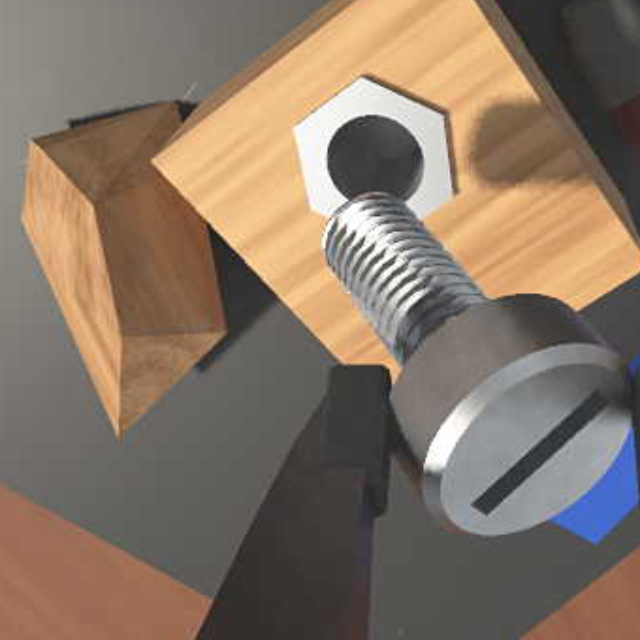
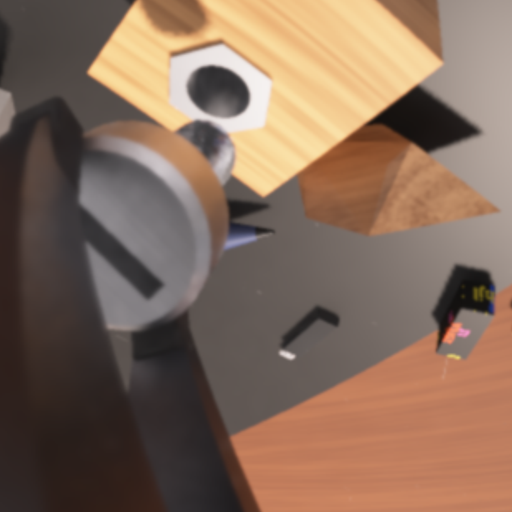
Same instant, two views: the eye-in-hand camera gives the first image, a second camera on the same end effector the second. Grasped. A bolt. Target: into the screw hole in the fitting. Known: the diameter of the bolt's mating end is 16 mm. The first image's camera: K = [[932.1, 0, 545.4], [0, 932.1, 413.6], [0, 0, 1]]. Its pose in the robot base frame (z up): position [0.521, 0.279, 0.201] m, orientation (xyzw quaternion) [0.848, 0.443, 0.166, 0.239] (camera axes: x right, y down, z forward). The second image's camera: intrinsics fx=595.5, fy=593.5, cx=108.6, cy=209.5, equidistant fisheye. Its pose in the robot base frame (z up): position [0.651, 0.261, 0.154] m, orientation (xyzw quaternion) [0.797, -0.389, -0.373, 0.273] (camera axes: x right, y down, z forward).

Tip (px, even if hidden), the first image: x=367, y=235
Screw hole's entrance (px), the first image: x=375, y=163
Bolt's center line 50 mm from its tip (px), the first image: x=524, y=433
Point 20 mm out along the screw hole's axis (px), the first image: x=365, y=205
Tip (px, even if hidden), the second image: x=203, y=153
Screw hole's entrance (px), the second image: x=218, y=92
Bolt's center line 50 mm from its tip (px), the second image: x=115, y=232
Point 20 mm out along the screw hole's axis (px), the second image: x=195, y=143
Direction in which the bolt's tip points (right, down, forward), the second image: [0.40, -0.32, 0.86]
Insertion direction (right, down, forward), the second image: [0.38, -0.73, 0.57]
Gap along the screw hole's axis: 24.2 mm
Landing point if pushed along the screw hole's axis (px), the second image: x=229, y=89
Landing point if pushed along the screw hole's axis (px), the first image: x=379, y=182
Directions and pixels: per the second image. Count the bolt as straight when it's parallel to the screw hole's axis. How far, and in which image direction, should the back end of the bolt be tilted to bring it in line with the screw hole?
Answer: 9° to the right
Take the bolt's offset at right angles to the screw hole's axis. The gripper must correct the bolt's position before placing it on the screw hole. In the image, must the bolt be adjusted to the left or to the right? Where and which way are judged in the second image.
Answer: To the left
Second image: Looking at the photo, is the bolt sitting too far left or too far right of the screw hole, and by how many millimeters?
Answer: Too far right, 2.4 mm
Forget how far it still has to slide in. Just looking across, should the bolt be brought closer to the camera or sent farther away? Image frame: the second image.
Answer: farther away
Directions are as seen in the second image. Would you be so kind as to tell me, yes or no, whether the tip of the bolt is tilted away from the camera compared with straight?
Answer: Yes
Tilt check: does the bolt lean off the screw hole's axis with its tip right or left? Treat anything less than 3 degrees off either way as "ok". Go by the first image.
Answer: Left
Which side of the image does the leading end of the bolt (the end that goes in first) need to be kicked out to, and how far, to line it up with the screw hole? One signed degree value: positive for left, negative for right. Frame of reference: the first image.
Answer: -29°
